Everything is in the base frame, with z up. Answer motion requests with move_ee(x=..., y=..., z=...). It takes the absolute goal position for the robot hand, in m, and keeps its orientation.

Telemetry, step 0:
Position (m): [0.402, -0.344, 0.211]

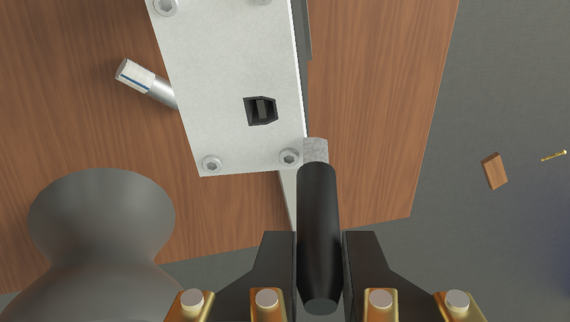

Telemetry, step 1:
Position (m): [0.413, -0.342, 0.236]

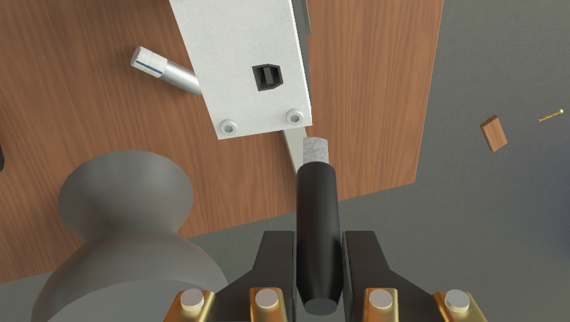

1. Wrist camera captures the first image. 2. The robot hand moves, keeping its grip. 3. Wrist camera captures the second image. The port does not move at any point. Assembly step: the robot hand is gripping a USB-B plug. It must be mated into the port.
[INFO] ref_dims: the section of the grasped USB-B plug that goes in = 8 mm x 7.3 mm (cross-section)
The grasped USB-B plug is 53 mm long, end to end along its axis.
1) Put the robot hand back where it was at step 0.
move_ee(x=0.402, y=-0.344, z=0.211)
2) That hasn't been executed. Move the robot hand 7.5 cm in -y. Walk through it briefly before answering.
Now at [0.413, -0.342, 0.236]
Move by [0.000, -0.075, 0.000]
x: 0.413 + 0.000 = 0.413
y: -0.342 - 0.075 = -0.417
z: 0.236 + 0.000 = 0.236
=> move_ee(x=0.413, y=-0.417, z=0.236)
